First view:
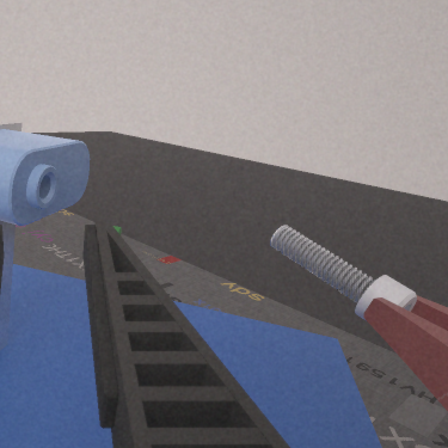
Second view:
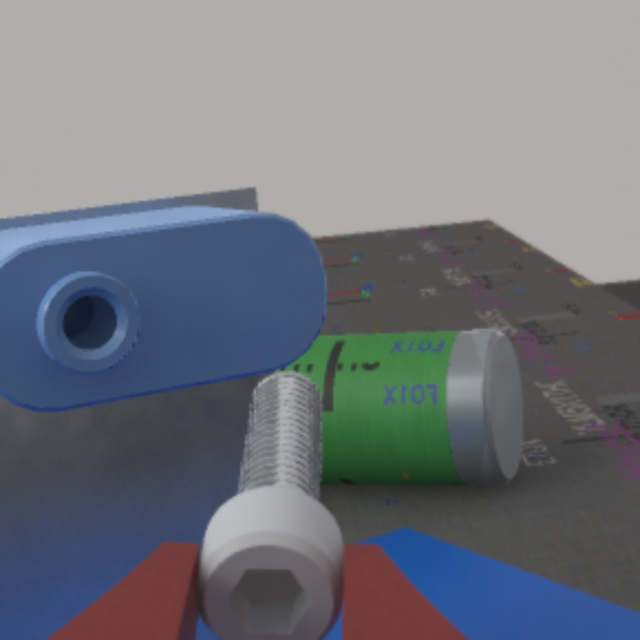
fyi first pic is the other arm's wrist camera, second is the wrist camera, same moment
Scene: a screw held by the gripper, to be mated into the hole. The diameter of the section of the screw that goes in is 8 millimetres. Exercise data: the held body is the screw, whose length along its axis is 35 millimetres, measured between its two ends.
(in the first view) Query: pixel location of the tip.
(278, 235)
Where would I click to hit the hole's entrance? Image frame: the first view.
(47, 187)
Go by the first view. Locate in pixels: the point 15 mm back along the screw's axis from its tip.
(326, 266)
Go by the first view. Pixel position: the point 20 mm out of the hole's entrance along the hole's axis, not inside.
(97, 198)
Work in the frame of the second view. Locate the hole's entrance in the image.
(92, 323)
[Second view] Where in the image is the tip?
(287, 402)
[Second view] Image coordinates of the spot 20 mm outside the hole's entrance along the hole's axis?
(121, 339)
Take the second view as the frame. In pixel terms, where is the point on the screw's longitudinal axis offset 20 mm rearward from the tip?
(277, 504)
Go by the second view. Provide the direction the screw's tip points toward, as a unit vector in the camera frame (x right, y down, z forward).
[0.01, -0.26, 0.97]
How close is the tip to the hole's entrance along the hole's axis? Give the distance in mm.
77 mm
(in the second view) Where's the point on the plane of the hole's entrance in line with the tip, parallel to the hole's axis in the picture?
(118, 322)
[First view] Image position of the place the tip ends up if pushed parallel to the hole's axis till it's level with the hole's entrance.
(53, 186)
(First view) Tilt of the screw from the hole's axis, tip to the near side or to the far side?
Far side
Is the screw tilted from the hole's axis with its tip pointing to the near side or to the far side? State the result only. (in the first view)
Far side
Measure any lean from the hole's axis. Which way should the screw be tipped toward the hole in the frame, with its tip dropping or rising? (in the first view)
dropping
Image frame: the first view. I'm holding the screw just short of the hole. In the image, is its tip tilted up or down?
Up
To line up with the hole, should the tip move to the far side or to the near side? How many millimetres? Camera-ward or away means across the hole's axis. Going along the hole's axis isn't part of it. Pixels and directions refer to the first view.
4 mm to the near side
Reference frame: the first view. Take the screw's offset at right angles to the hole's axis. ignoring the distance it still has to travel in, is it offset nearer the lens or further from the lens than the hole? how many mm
further from the lens, 4 mm
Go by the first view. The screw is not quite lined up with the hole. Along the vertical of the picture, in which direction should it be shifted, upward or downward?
Downward
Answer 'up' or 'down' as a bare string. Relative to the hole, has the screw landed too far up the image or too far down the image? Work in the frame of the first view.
up
